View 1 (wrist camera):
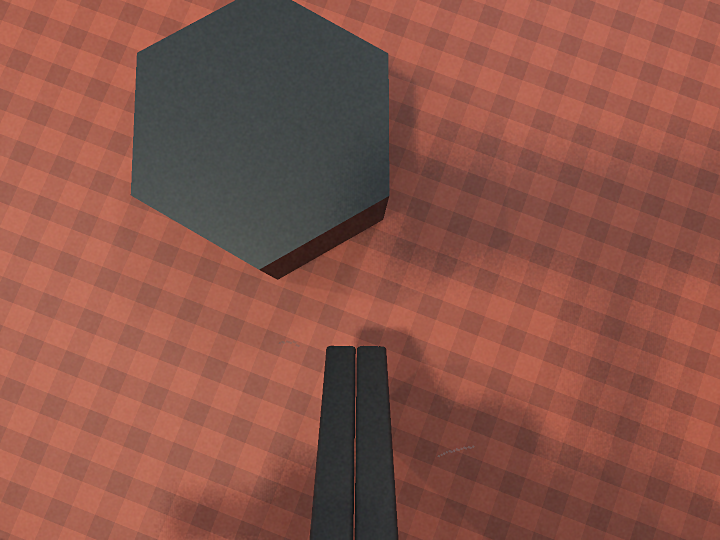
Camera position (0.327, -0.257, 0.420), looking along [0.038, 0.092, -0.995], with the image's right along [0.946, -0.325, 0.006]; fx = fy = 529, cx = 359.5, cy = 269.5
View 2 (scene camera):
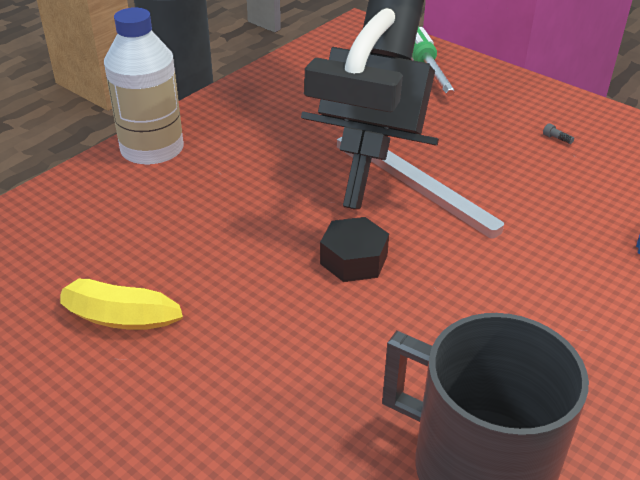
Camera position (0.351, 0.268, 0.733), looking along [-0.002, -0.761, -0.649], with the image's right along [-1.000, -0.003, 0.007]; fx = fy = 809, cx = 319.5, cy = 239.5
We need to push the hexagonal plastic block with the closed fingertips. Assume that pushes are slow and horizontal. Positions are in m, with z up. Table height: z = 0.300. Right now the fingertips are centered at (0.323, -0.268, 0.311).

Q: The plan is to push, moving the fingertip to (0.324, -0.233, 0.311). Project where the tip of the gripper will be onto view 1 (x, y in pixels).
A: (302, 219)

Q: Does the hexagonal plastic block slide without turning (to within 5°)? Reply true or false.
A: true
